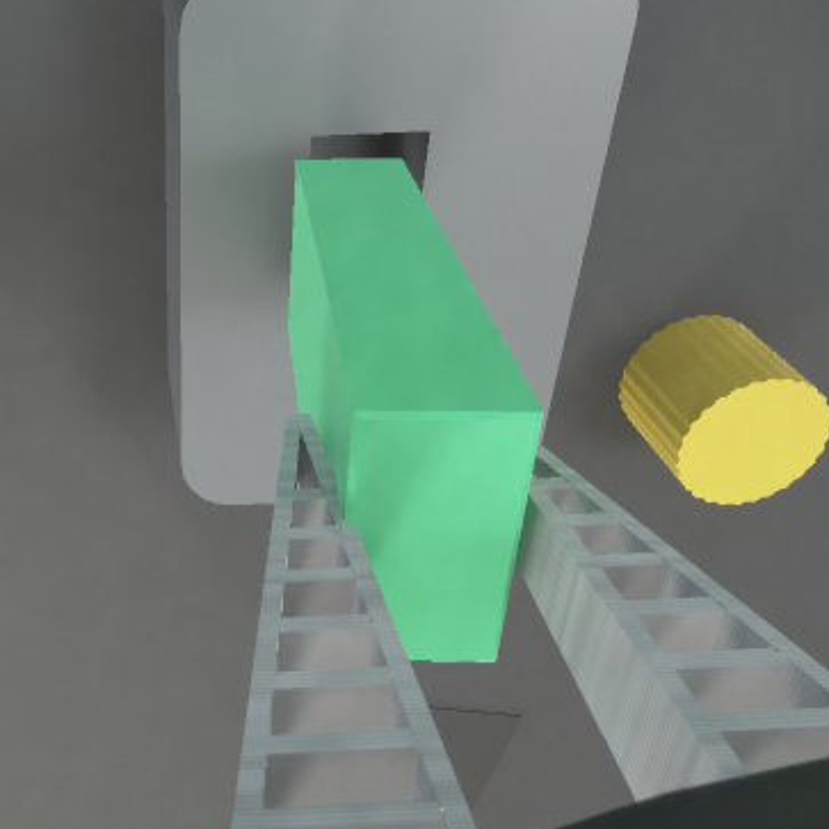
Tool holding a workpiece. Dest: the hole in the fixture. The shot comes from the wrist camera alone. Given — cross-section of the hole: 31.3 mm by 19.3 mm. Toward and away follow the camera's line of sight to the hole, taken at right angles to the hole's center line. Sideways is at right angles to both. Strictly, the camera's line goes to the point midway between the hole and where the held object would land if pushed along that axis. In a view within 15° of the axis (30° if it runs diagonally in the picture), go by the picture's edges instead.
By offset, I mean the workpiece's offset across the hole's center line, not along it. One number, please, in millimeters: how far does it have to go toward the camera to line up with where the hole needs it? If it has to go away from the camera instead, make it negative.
-3 mm

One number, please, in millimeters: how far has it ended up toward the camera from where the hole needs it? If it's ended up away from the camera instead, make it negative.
+3 mm

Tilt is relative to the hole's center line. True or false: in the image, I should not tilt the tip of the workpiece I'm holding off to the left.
False

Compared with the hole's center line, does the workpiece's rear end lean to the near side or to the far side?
Near side

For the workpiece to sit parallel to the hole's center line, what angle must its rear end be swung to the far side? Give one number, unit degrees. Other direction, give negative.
6
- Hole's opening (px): (361, 226)
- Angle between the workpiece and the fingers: 7°
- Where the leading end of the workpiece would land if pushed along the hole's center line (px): (331, 225)
